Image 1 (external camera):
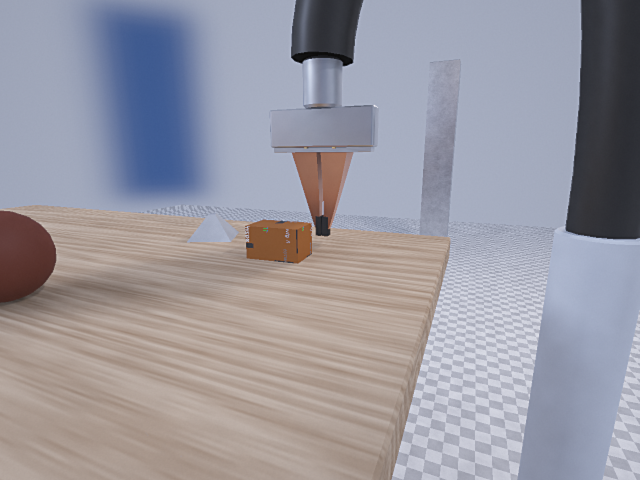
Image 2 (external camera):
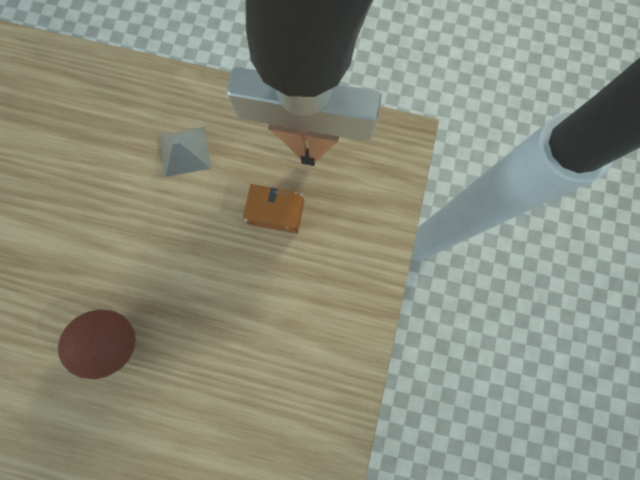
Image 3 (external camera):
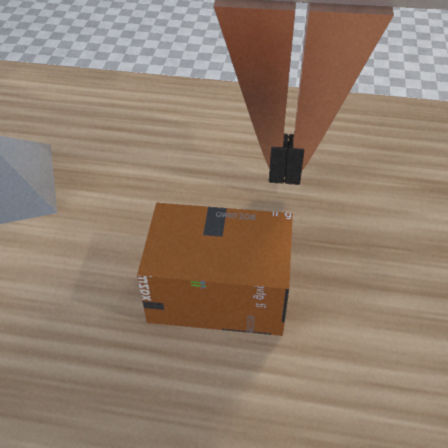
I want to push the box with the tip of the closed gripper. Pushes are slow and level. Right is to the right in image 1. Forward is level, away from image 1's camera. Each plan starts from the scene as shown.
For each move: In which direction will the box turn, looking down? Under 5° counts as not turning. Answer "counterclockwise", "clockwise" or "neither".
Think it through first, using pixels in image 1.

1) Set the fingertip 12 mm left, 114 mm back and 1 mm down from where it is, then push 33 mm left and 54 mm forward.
Center of mass: (279, 240)
Path: (311, 262) to (282, 248)
The line of the push goes through the center of mass.
The fingertip meets that side 40° from head-on, so it slides along it, and the force ends up right of the center of mass.
That turns it counterclockwise.
Answer: counterclockwise

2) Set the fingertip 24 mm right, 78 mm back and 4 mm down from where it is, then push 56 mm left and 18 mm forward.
Center of mass: (279, 240)
Path: (347, 255) to (293, 251)
The line of the push goes through the center of mass.
That leaves almost no lever to turn it.
Answer: neither

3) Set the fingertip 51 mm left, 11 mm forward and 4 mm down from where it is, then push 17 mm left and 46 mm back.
Center of mass: (279, 240)
Path: (282, 236) to (264, 245)
Looking along the push, its line passes 26 mm right of the center of mass.
Pushing on the right turns it counterclockwise.
Answer: counterclockwise
